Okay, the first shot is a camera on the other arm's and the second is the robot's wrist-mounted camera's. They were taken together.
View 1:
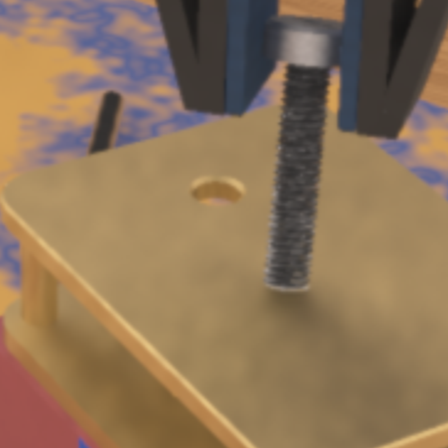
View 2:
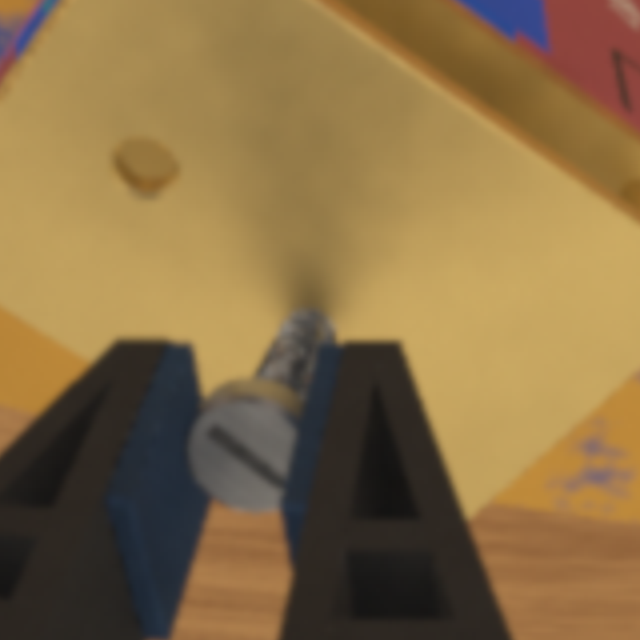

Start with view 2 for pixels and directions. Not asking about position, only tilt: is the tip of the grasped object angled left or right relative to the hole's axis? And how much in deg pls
right, 9°

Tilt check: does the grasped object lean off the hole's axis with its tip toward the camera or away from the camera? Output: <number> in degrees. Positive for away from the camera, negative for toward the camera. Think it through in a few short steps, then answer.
If it were straight, the grasped object would be seen about 39° from end-on
It's seen about 22° from end-on
Its tail end leans 39 - 22 = 17° toward the camera, so its tip points away from the camera
Answer: 17

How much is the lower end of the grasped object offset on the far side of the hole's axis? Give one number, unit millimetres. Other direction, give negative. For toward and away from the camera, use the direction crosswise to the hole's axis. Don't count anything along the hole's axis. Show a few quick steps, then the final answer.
View 2: tip at x=309, y=332, hole at x=143, y=169
View 1: tip at x=285, y=285, hole at x=217, y=190
Let g be the gap along the axis, d the offset away from view 2's camera, and s the offset to the right in view 2
s ≈ 20.7 mm
In view 2 it looks 10.2 mm out along the axis: 0.57 g + 0.82 d - 0.11 s = 10.2
In view 1 it looks -11.2 mm out along the axis: 0.86 g - 0.43 d - 0.29 s = -11.2
Solving: g = 1.2 mm, d = 14.4 mm
Answer: 14.4
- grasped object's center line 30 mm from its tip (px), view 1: x=311, y=40
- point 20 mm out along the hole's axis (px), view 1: x=224, y=52
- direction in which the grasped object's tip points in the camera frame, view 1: [-0.10, 0.92, 0.39]
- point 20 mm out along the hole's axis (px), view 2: x=100, y=288
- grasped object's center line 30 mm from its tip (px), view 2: x=252, y=447
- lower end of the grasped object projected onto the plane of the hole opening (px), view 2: x=310, y=326
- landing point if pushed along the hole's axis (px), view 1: x=285, y=293
